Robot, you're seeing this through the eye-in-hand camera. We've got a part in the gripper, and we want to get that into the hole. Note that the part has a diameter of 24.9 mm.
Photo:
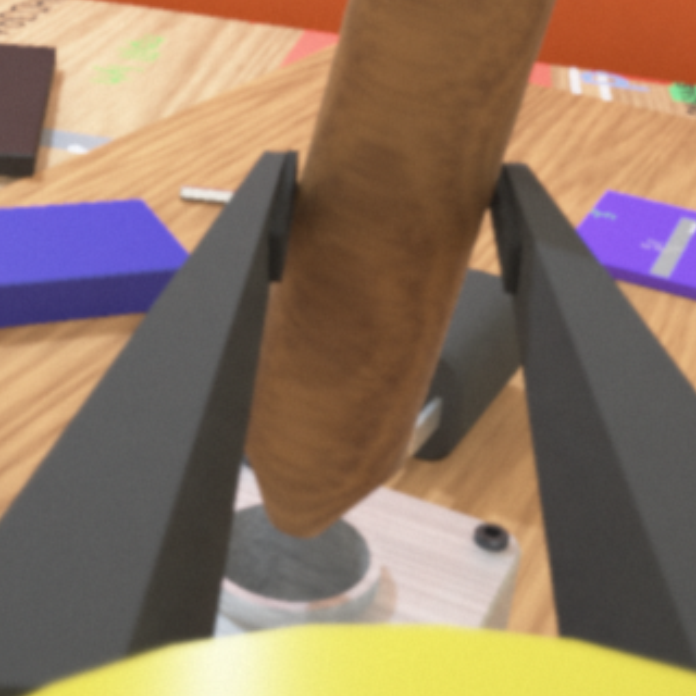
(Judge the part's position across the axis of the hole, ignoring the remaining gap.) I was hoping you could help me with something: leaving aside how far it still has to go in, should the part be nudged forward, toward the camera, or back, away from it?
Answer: back

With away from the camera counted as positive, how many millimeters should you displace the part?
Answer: 5.2 mm

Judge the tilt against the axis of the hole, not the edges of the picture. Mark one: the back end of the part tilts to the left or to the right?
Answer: right
